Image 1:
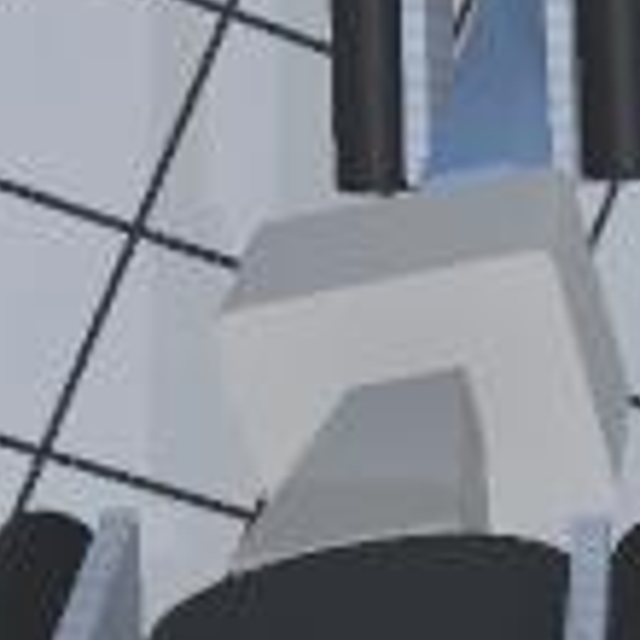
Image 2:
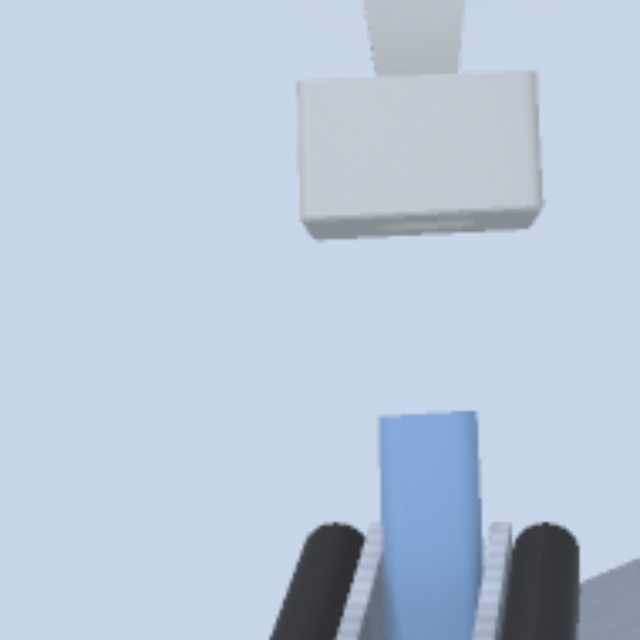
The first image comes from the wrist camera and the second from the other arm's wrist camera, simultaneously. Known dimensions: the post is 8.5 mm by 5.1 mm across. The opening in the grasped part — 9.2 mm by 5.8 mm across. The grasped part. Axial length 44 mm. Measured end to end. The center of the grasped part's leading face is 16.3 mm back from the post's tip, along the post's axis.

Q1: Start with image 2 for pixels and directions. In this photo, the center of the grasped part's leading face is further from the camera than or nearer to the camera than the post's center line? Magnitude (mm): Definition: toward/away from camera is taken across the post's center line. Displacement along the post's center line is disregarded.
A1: 0 mm

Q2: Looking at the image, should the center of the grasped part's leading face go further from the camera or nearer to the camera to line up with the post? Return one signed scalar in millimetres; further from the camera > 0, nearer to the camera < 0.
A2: 0

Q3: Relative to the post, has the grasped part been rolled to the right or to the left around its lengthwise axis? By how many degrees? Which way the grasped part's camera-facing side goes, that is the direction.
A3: 0.0°
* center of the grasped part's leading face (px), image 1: (442, 315)
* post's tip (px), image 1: (476, 203)
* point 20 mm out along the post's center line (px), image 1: (438, 345)
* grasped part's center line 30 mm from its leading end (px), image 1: (369, 585)
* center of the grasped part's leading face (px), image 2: (423, 225)
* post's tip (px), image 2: (427, 413)
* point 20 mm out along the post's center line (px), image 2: (419, 184)
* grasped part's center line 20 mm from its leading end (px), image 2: (414, 7)
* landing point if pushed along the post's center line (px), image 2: (429, 413)
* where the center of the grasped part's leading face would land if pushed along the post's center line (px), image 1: (473, 202)
